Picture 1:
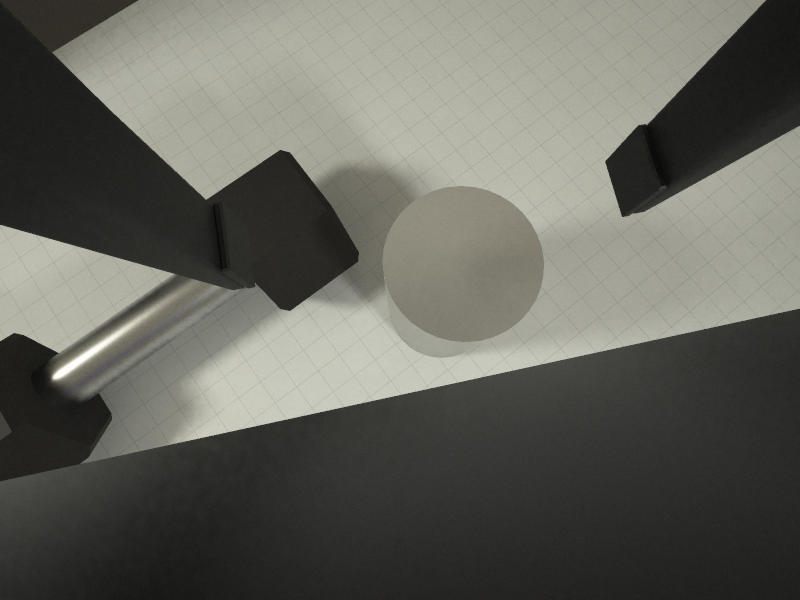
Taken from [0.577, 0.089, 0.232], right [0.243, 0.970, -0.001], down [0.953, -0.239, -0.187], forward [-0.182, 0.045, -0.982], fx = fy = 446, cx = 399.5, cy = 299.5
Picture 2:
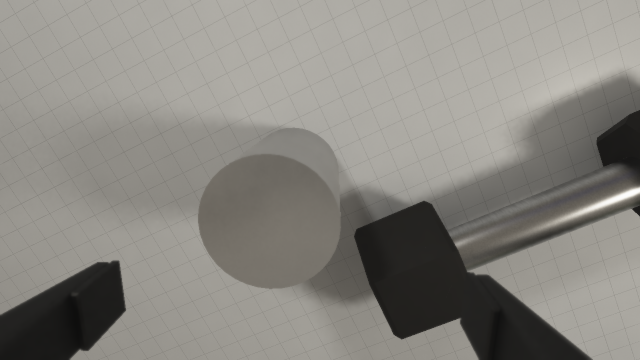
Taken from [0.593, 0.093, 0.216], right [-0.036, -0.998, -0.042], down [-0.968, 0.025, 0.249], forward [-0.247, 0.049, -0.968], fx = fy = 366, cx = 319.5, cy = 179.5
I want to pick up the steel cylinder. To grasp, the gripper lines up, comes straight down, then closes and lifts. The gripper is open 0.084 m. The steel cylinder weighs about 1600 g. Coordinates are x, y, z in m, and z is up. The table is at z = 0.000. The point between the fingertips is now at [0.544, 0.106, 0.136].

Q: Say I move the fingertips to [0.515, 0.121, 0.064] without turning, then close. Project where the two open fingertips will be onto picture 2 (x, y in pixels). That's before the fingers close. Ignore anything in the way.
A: [189, 259] and [370, 265]

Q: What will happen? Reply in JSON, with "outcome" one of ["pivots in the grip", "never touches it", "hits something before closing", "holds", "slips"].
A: {"outcome": "slips"}
